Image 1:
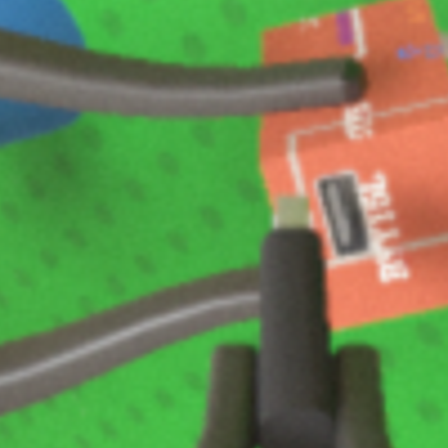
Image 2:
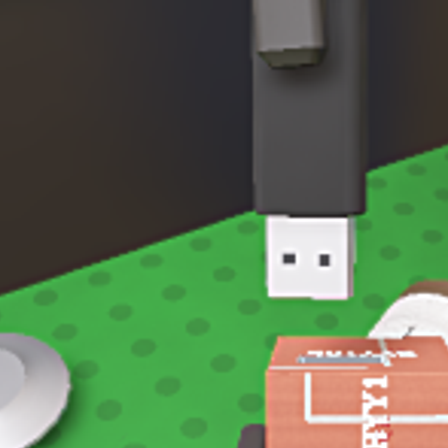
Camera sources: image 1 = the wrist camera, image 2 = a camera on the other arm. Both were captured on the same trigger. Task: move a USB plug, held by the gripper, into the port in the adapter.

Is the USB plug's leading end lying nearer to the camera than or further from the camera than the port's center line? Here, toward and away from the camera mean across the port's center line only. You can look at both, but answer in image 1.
Nearer
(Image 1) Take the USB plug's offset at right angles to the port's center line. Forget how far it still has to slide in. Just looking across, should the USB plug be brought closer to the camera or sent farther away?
farther away
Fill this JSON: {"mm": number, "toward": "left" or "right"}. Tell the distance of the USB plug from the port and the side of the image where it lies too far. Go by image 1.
{"mm": 7, "toward": "left"}
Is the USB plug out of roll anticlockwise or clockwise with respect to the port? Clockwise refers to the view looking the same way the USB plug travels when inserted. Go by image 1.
Clockwise
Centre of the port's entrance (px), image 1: (344, 216)
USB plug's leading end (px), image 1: (291, 235)
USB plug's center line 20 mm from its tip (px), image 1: (293, 314)
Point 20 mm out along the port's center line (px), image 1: (352, 288)
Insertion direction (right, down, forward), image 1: [0.00, -0.41, 0.91]
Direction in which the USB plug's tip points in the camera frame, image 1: [0.00, -0.41, 0.91]
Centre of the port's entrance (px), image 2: (341, 359)
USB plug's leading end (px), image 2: (311, 296)
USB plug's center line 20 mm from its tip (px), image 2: (310, 159)
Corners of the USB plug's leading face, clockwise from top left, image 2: (266, 297), (276, 293), (354, 295), (347, 300)
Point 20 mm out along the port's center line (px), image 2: (341, 231)
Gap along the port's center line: 11 mm
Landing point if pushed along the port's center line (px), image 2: (311, 369)
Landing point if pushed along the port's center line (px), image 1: (290, 198)
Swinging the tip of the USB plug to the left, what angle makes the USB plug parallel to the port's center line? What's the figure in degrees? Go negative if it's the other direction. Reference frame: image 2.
0.0
